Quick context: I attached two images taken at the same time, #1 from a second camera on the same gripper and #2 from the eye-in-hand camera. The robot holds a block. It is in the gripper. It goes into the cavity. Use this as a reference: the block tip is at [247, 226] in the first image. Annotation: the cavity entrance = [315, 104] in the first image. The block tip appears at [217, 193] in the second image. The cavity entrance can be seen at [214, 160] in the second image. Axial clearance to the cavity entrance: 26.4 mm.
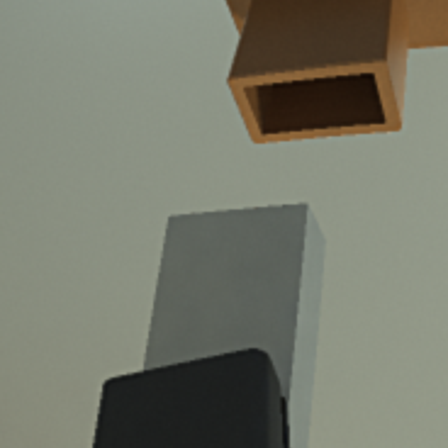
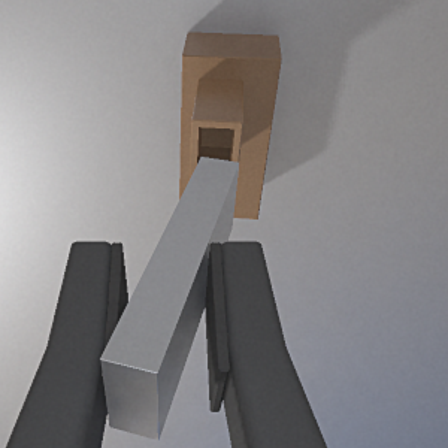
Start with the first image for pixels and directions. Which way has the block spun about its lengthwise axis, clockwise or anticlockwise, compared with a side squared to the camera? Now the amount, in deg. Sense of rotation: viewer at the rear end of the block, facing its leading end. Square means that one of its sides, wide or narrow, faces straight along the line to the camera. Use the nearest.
anticlockwise, 22°
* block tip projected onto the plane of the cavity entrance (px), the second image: [220, 142]
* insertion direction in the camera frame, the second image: [0.11, -0.68, 0.73]
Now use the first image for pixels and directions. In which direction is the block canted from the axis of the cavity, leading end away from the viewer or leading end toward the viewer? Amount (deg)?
toward, 10°
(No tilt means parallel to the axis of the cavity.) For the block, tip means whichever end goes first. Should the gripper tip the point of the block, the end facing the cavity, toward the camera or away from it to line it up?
Away from it
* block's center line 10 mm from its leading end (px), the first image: [239, 292]
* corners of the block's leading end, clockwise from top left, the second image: [201, 156], [239, 162], [232, 228], [197, 221]
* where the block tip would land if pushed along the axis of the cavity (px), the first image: [276, 101]
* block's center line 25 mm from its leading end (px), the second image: [191, 256]
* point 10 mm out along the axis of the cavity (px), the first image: [307, 148]
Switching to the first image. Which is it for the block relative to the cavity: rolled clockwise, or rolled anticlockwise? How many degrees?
0°
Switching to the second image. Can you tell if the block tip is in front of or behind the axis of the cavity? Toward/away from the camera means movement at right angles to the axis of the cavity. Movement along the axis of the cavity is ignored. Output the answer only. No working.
in front
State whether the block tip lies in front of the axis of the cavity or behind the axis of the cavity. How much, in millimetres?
in front, 5.8 mm
